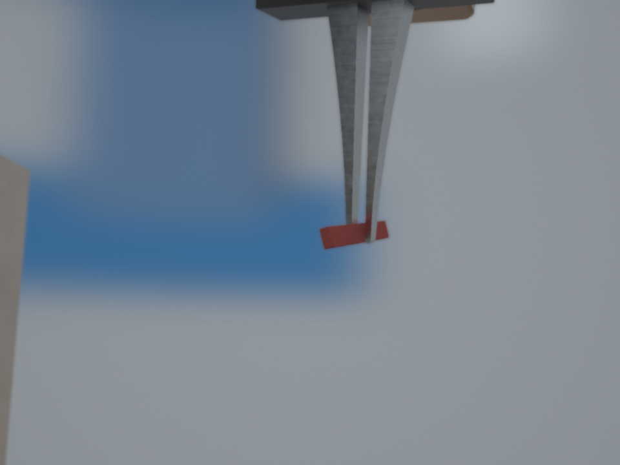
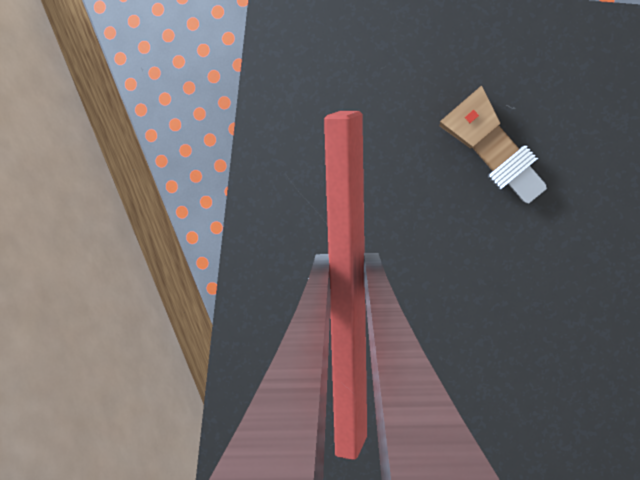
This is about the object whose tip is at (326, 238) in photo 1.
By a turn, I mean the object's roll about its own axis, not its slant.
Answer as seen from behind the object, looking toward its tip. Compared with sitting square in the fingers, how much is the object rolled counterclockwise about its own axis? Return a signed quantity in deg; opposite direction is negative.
-17

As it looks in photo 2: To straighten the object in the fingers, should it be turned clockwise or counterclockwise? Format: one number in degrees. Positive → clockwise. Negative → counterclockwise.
-17

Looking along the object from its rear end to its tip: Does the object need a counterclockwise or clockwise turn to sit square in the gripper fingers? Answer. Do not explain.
Counterclockwise

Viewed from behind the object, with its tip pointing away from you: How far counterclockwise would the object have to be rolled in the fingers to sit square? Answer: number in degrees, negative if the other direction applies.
17

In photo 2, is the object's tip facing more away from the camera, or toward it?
Away
